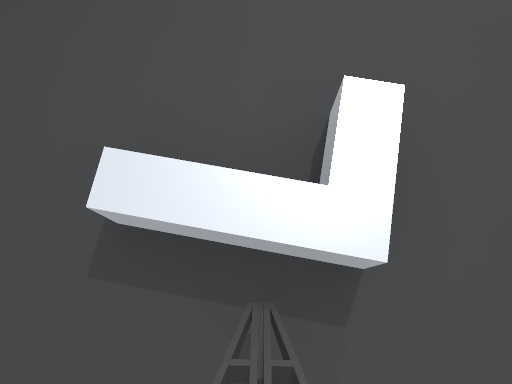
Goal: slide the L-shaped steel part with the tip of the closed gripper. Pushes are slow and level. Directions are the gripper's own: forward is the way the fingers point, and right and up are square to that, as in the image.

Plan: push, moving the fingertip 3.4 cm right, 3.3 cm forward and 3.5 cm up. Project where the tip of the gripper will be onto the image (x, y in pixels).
(352, 174)

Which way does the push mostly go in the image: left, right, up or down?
up

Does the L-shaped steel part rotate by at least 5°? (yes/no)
yes

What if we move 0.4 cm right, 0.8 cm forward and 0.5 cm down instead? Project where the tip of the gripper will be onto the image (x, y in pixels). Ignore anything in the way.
(271, 303)

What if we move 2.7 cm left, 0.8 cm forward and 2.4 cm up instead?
(180, 236)
